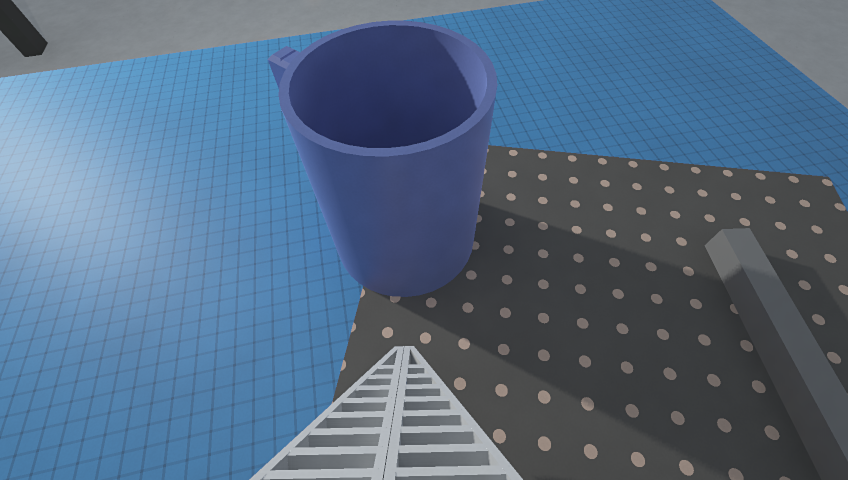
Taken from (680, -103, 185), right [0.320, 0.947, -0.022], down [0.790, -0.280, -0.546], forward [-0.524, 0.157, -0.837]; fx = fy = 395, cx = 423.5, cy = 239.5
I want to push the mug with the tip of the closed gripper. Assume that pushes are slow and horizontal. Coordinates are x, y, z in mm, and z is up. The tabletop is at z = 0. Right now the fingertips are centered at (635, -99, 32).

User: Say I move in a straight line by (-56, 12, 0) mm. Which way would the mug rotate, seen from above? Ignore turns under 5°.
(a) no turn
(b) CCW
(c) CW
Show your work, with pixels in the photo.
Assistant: The push goes from (404, 360) to (393, 236).
In the photo, it goes mostly up.
The center of mass is at (389, 177). Projected to the push's height, it's at (391, 192).
The push's line passes through the center of mass.
Pushing up, through the center of mass, slides it with almost no turn.
Answer: a
